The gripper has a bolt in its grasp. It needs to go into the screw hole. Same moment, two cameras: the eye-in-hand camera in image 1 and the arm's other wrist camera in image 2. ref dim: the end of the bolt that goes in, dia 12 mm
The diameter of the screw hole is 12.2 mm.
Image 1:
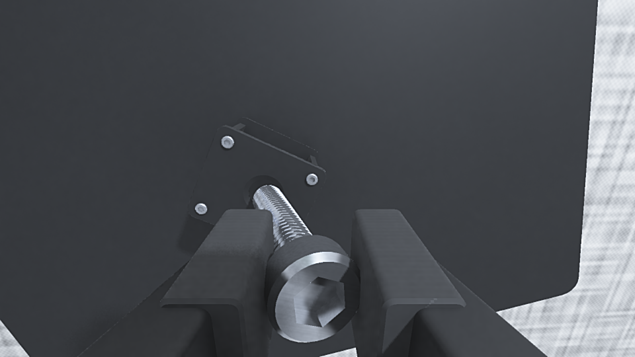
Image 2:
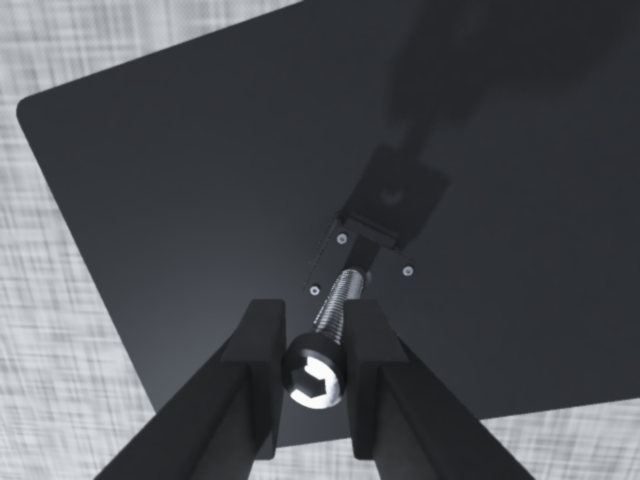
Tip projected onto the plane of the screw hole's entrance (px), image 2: [350, 277]

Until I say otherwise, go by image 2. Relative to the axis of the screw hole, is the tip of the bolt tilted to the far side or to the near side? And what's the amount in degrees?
0°

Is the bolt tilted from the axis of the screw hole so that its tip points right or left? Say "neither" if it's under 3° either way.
Right

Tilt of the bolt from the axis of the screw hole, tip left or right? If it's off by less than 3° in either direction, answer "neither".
Right
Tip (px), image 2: [351, 280]
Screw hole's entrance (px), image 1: [263, 194]
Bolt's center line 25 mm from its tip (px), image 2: [339, 308]
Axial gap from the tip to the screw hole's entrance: 3 mm
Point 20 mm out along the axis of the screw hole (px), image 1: [257, 215]
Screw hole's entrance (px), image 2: [354, 279]

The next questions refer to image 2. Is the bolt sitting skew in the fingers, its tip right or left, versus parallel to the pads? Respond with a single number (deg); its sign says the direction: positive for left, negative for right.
-18
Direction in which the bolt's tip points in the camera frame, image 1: [-0.30, -0.23, 0.92]

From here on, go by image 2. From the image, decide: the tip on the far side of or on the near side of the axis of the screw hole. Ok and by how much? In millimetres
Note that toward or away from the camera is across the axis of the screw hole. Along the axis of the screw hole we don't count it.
1 mm to the near side

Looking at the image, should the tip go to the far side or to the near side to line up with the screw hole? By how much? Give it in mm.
1 mm to the far side
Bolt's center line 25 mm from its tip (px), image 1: [280, 223]

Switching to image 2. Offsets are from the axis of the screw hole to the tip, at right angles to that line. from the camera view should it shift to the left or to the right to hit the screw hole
to the right

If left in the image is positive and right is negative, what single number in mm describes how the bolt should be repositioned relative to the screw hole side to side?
-2 mm
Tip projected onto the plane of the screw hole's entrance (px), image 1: [268, 195]
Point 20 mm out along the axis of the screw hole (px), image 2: [358, 297]
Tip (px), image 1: [267, 199]

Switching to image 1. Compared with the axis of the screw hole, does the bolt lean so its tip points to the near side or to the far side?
Far side

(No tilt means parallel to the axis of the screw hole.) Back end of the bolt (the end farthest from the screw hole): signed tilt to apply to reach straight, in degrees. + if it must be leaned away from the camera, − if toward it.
7°
